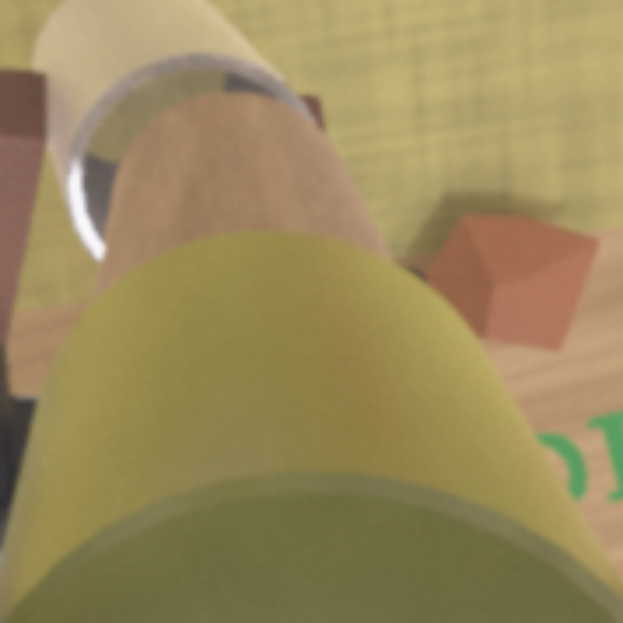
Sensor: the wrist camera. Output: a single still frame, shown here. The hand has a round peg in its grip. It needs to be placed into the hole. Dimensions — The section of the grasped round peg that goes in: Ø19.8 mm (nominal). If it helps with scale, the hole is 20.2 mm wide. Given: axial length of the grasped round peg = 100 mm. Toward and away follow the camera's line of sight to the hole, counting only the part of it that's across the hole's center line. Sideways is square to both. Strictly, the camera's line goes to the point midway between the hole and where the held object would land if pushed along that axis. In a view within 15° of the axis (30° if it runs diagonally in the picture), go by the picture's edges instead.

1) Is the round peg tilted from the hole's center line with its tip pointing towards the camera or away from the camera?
away
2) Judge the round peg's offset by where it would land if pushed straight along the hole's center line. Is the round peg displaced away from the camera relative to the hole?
Yes
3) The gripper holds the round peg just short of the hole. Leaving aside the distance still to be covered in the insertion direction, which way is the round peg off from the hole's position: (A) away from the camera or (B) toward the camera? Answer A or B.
A
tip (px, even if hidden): [229, 204]
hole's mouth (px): [195, 179]
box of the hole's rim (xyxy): [81, 68, 310, 287]
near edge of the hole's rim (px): [138, 86]
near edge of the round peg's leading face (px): [178, 117]
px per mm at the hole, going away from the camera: 10.7
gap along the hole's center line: 6 mm
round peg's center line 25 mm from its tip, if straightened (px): [290, 302]
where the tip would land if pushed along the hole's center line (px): [216, 184]
